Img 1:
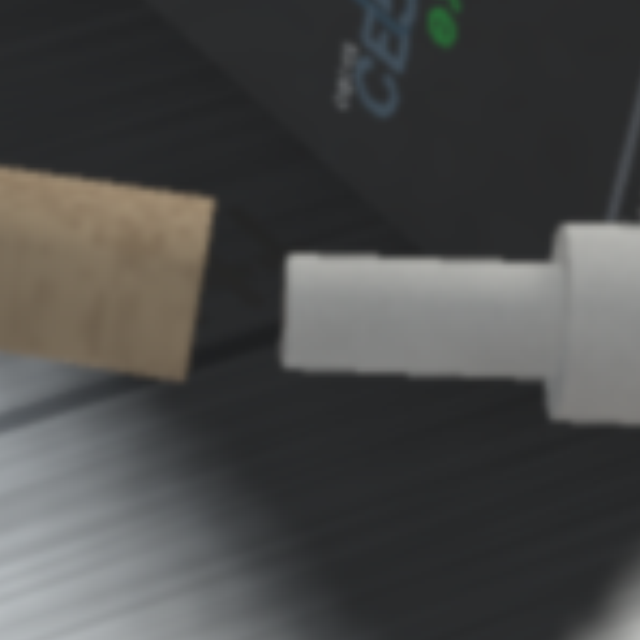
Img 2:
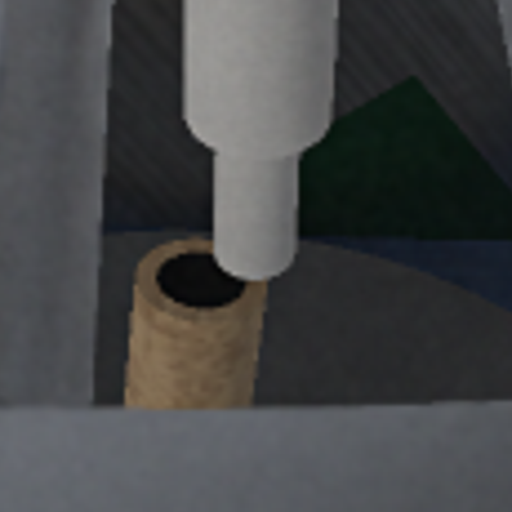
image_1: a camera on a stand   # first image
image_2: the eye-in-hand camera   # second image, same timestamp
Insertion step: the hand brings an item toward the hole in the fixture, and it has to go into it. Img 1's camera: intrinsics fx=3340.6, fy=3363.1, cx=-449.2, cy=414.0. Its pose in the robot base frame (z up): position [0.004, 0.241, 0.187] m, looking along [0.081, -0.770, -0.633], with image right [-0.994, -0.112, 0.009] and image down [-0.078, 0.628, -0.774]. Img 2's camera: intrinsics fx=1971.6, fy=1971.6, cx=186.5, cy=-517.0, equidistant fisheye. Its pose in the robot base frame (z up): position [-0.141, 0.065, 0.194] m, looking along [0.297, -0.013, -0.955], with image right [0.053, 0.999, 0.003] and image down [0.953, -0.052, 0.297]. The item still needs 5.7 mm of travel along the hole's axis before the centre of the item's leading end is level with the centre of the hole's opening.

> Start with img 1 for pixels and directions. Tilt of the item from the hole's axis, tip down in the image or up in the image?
down

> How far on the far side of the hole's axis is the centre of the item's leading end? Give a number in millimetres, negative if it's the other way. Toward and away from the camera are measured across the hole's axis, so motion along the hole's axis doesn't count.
-4.9

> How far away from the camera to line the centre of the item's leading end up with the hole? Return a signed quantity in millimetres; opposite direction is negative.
4.9

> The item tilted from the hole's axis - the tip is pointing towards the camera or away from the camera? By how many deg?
towards, 1°

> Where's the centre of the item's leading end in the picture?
(285, 311)

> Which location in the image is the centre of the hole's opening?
(198, 290)

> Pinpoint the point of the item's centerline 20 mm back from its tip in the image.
(606, 323)

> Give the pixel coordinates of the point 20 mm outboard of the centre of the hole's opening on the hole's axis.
(506, 337)

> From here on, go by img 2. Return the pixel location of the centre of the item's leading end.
(254, 253)

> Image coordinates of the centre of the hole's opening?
(201, 279)

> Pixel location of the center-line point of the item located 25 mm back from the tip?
(260, 38)

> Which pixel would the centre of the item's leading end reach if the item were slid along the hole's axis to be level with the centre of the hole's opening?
(248, 299)

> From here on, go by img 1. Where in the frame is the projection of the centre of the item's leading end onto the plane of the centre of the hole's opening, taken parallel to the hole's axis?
(197, 298)

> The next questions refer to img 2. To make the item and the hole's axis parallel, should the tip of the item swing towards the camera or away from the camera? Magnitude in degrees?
towards, 5°

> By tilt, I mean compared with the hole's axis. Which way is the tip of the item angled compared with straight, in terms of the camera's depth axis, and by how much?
Away from the camera, 5°
